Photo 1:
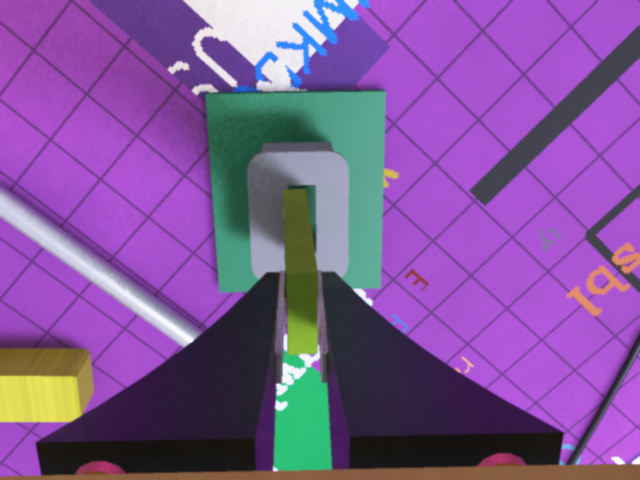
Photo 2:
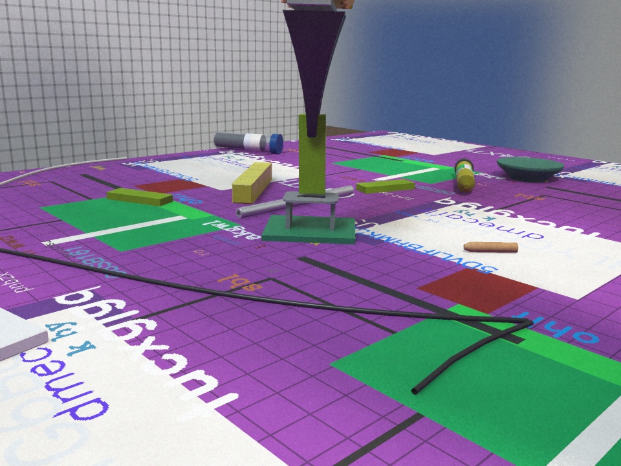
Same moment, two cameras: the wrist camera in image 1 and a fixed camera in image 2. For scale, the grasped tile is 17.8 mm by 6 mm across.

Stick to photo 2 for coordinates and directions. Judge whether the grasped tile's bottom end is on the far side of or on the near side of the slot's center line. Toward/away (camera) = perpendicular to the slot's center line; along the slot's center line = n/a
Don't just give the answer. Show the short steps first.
Photo 2: tip at (312,192), slot at (311,196)
Photo 1: tip at (295,220), slot at (302,219)
Let g be the gap along the axis, d the offset away from photo 2's camera, and s the offset to the right in photo 2
s ≈ 0.5 mm
In photo 2 it looks 2.6 mm out along the axis: 0.97 g + 0.23 d = 2.6
In photo 1 it looks -2.0 mm across the axis (right is positive): -1.0 d - 0.02 s = -2.0
Solving: g = 2.2 mm, d = 2.0 mm
So: Far side
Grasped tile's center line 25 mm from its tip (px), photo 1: (297,257)
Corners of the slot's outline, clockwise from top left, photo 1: (287,185), (315,184), (316,252), (289,252)
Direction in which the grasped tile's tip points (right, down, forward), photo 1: [-0.06, -0.37, 0.93]
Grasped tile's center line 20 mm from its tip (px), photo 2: (312,164)
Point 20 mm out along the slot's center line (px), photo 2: (311,167)
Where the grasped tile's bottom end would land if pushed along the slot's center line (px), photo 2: (312,195)
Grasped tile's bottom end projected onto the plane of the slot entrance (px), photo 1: (295,218)
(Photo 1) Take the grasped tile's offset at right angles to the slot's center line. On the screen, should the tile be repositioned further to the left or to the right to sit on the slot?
It should be repositioned further to the right.
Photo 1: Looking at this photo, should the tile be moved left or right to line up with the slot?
It should be moved right.
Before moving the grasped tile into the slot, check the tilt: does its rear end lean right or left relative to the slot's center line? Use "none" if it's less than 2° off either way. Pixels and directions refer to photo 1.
none
